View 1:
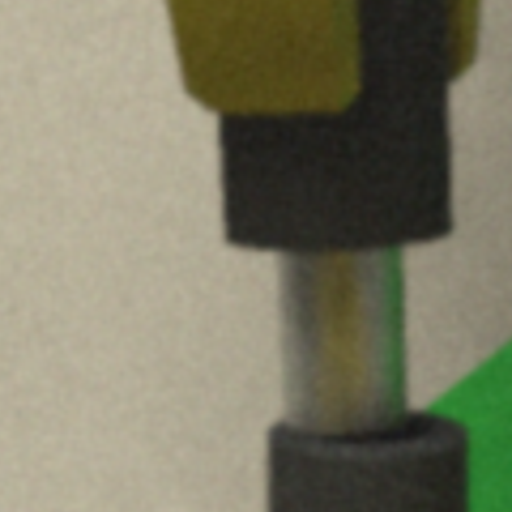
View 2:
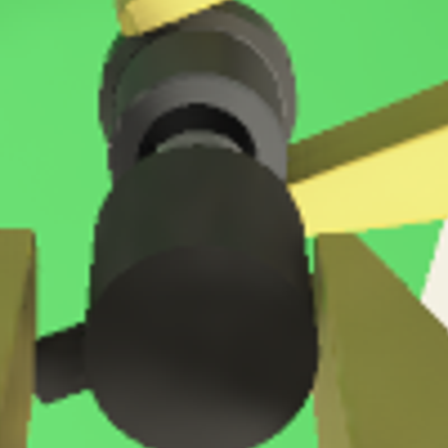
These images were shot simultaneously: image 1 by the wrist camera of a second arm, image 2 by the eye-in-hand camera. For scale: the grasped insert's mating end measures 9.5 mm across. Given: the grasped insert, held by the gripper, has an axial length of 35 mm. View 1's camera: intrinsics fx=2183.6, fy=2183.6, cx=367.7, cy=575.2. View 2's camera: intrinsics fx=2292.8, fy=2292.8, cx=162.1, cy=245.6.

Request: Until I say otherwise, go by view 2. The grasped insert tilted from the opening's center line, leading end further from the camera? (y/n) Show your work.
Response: If it were straight, the grasped insert would be seen about 19° from end-on
It's seen about 21° from end-on
Its back end leans 21 - 19 = 2° further from the camera, so its leading end points nearer to the camera
Final answer: no
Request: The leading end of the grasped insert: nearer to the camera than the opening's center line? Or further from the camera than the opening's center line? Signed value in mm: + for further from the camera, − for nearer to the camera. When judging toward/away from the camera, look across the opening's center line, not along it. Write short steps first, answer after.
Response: View 2: leading end at [198, 181], opening at [197, 161]
View 1: leading end at [346, 422], opening at [368, 428]
Let g be the gap along the axis, d the offset away from view 2's camera, and s the offset to the right in view 2
s ≈ 0.1 mm
In view 2 it looks 1.7 mm out along the axis: 0.31 g + 0.95 d = 1.7
In view 1 it looks 0.4 mm out along the axis: 0.97 g + 0.09 d - 0.22 s = 0.4
Solving: g = 0.3 mm, d = 1.7 mm
Final answer: 1.7
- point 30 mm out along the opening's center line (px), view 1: [368, 20]
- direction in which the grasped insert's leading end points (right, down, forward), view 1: [0.04, 0.96, 0.29]
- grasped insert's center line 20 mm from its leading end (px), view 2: [199, 272]
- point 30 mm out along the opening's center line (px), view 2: [196, 287]
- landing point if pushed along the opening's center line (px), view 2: [198, 180]
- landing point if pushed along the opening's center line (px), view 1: [346, 426]
